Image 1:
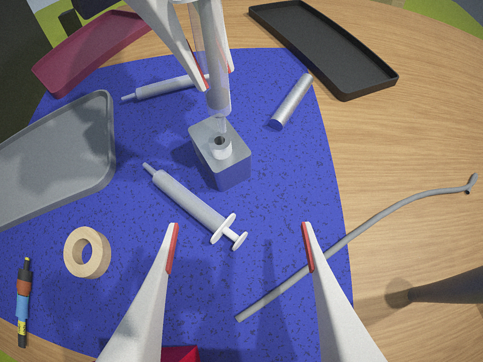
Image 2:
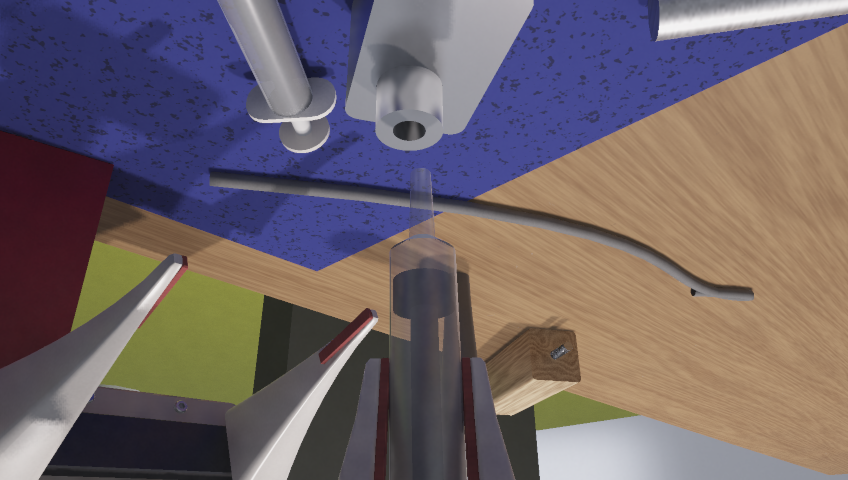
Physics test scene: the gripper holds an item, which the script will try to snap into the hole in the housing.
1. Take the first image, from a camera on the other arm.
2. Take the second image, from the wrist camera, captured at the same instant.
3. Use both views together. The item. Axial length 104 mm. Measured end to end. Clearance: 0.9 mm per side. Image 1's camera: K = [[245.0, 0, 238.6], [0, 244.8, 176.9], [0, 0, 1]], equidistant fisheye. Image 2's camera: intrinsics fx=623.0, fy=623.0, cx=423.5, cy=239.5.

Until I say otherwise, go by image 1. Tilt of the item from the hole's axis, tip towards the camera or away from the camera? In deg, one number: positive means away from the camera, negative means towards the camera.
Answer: -1
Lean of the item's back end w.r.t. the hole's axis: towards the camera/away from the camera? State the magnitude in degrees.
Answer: away, 1°
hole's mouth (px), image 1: [219, 140]
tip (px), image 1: [222, 130]
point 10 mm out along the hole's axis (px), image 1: [217, 131]
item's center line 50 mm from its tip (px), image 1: [213, 65]
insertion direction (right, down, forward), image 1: [0.04, 0.45, 0.89]
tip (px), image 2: [420, 173]
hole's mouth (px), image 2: [409, 131]
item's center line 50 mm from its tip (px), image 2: [426, 407]
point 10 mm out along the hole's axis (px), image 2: [409, 169]
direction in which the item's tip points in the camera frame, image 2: [-0.02, -0.89, 0.46]
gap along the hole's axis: 10 mm
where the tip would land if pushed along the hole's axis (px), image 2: [420, 136]
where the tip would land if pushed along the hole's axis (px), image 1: [224, 139]
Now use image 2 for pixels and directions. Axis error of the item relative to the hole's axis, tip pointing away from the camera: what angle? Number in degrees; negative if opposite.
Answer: 1
